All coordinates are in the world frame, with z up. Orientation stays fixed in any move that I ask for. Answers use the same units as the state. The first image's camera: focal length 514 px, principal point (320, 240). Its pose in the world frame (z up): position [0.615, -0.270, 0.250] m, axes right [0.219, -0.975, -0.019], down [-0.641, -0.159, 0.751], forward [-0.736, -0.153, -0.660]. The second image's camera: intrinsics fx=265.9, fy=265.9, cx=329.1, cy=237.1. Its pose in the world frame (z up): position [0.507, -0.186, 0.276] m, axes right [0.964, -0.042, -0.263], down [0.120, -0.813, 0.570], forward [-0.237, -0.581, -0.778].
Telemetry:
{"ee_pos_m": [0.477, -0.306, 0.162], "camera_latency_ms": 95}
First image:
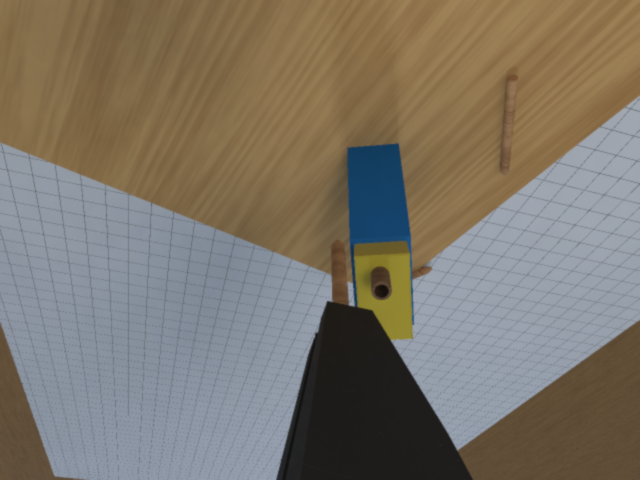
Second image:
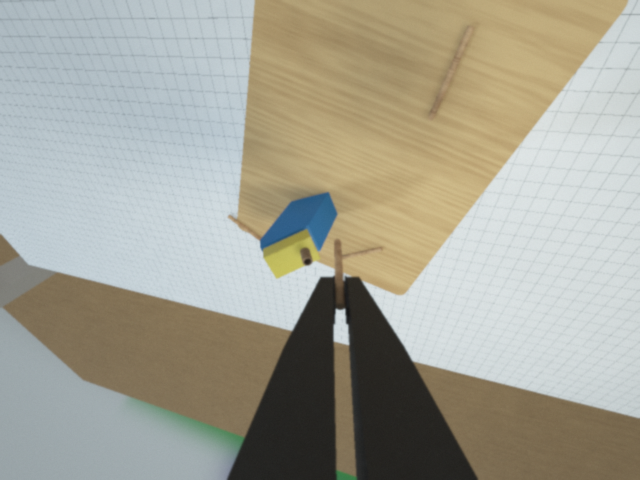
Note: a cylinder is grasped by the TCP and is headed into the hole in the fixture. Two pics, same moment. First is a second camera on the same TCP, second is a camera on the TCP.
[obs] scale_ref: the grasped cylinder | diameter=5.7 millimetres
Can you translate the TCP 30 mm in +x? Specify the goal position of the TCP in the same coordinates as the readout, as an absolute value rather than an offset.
[0.507, -0.306, 0.162]
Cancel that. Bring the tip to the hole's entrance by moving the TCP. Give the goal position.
[0.450, -0.333, 0.163]
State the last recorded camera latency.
95 ms
